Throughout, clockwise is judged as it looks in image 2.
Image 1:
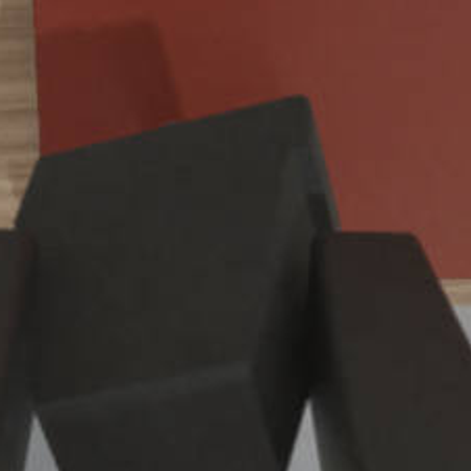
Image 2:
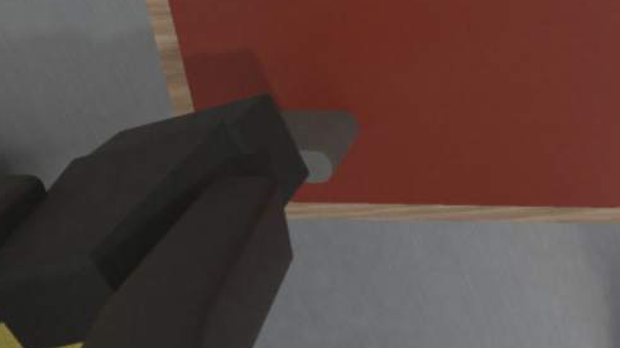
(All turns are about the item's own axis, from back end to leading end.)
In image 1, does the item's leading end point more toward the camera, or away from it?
away
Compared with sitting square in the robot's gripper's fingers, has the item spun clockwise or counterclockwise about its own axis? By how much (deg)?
16.4 deg counterclockwise
